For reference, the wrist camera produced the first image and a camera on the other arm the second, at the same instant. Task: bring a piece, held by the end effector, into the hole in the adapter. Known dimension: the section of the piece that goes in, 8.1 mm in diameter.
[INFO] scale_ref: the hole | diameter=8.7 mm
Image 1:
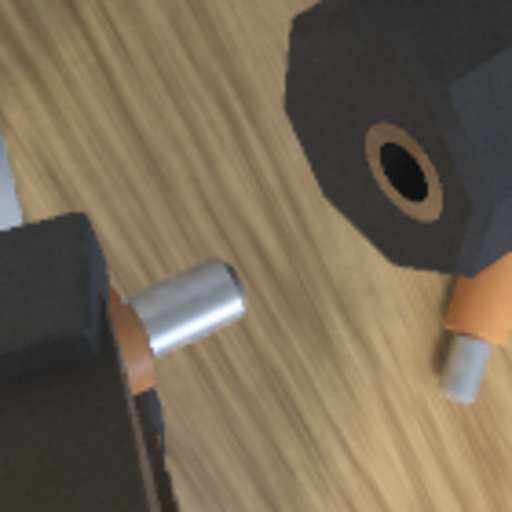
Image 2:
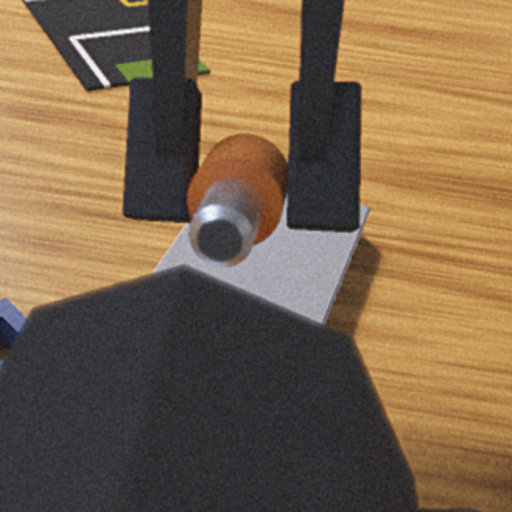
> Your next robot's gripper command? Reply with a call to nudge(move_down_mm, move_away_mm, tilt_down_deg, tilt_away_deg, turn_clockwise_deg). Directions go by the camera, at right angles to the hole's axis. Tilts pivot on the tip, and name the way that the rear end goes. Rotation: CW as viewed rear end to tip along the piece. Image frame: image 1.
nudge(0.0, 0.1, 7, -5, 0)

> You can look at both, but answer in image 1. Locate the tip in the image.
[234, 283]

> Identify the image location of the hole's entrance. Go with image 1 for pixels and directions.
[403, 172]

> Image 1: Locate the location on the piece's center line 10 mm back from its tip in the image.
[159, 319]

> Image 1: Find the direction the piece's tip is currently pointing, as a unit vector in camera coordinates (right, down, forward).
[0.88, -0.42, 0.21]

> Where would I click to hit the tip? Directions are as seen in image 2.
[219, 240]

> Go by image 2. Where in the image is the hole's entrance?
[188, 383]

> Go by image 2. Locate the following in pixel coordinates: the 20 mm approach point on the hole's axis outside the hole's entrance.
[212, 269]

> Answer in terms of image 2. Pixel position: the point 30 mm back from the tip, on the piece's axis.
[247, 170]

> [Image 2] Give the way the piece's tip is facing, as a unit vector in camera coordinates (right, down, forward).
[-0.28, 0.22, -0.93]

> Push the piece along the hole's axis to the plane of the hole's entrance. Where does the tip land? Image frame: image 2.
[188, 383]

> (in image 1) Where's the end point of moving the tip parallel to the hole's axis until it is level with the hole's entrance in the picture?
[404, 172]

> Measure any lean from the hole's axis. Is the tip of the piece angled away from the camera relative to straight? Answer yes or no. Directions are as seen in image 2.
no
